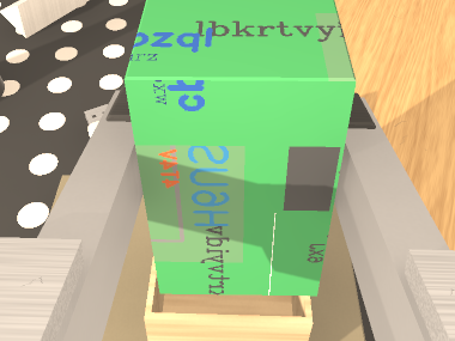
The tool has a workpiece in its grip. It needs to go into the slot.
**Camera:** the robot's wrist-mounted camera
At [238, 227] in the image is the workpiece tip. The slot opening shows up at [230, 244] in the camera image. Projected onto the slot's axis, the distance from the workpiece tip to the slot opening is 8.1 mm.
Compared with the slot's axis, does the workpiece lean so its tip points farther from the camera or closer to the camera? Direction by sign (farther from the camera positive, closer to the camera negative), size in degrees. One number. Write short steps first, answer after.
If it were straight, the workpiece would be seen about 33° from end-on
It's seen about 34° from end-on
Its back end leans 34 - 33 = 1° farther from the camera, so its tip points closer to the camera
Final answer: -1

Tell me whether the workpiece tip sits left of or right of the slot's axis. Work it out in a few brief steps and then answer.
Tip at [238, 227], slot at [230, 244]
Gap along the axis ≈ 8.1 mm
Pushed straight in, it lands at [237, 242]
Its miss has a component of 7.6 px right
Scale that way ≈ 3.15 px/mm
Offset = 7.6 / 3.15 = 2.4 mm
Final answer: Right

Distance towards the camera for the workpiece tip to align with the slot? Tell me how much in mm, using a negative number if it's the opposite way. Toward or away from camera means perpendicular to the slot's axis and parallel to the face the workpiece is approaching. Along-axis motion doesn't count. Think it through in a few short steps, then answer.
Tip at [238, 227], slot at [230, 244]
Gap along the axis ≈ 8.1 mm
Pushed straight in, it lands at [237, 242]
Its miss has a component of 2.8 px farther from the camera
Scale that way ≈ 2.85 px/mm
Offset = 2.8 / 2.85 = 1.0 mm
Final answer: +1.0

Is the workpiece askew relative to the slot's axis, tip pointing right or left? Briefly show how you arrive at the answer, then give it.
Tip at [238, 227]
50 mm back along its center line: [239, 108]
If it were straight, that would be at [245, 112]
The difference has a component of 6.3 px left
At about 4.0 px/mm, that's 6.3 / 4.0 = 1.6 mm
Its back end leans asin(1.6 / 50) = 2° that way, so its tip points right
Final answer: Right

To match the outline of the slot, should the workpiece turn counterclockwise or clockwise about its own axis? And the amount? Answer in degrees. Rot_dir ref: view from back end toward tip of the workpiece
0°

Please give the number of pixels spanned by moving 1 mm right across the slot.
3.2

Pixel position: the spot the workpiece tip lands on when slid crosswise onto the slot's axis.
[230, 229]
